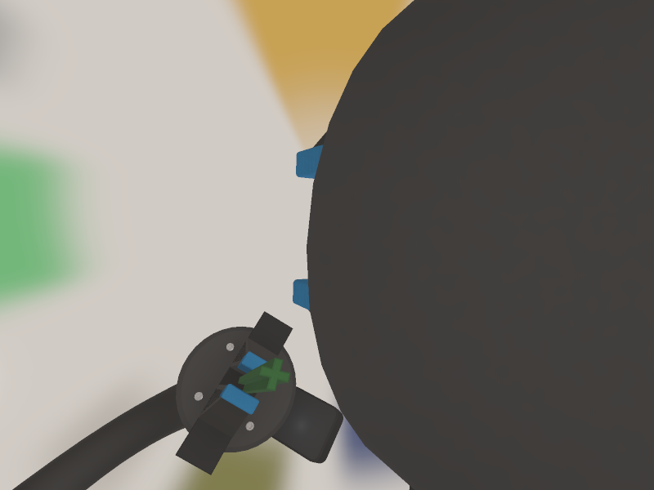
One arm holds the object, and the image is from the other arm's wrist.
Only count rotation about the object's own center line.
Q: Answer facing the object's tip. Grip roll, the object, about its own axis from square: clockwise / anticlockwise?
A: anticlockwise
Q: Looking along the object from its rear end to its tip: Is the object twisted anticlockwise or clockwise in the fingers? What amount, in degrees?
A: clockwise, 15°
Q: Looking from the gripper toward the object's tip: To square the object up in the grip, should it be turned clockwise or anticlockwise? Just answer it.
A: anticlockwise
